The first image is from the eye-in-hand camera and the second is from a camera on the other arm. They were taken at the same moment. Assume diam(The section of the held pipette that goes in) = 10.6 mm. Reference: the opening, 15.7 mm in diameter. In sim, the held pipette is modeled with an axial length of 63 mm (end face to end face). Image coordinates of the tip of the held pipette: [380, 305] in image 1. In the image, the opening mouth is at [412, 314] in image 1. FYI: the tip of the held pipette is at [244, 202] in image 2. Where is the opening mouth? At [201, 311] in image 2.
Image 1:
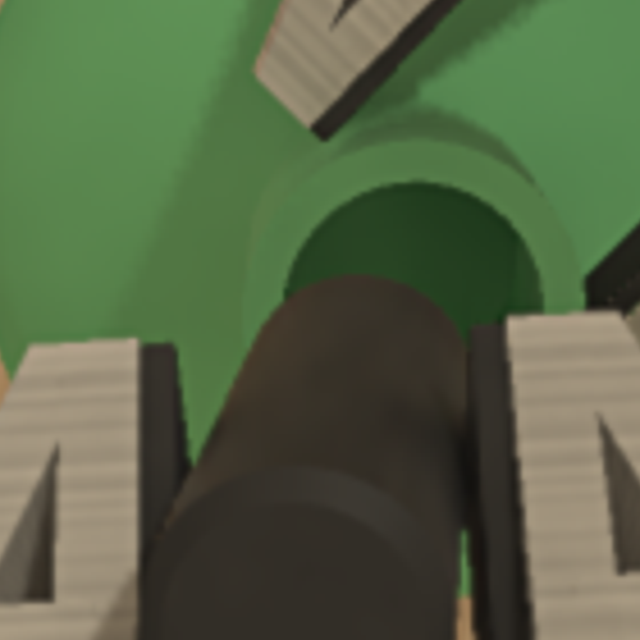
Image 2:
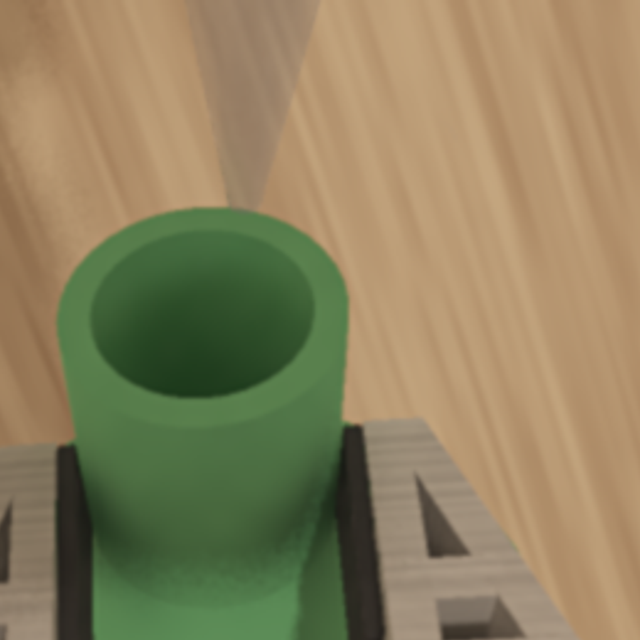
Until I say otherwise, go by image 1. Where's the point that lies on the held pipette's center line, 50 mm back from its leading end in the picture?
[319, 534]
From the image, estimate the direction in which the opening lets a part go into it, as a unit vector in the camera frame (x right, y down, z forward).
[0.06, -0.34, 0.94]
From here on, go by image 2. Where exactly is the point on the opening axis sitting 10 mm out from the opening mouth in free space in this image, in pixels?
[195, 201]
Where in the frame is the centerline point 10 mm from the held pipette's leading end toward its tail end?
[250, 62]
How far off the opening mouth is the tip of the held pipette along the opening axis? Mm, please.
9.5 mm
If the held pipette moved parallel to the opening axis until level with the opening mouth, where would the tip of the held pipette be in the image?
[246, 308]
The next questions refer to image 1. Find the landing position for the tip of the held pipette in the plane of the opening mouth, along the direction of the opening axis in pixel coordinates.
[375, 278]
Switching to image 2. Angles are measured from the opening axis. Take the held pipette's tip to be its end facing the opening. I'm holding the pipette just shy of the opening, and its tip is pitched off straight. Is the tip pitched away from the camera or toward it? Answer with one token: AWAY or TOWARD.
TOWARD
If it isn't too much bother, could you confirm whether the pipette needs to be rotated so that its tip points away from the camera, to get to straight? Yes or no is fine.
Yes
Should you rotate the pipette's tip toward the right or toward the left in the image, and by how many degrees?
Toward the right, 3°
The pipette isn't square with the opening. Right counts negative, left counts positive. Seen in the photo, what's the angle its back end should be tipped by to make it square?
3°
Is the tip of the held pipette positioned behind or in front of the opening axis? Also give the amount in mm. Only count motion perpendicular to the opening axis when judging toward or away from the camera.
behind, 0.1 mm
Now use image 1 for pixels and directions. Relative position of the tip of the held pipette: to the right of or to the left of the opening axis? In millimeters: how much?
left, 2.3 mm
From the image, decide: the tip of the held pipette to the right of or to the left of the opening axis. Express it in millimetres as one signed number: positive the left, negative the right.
2.3
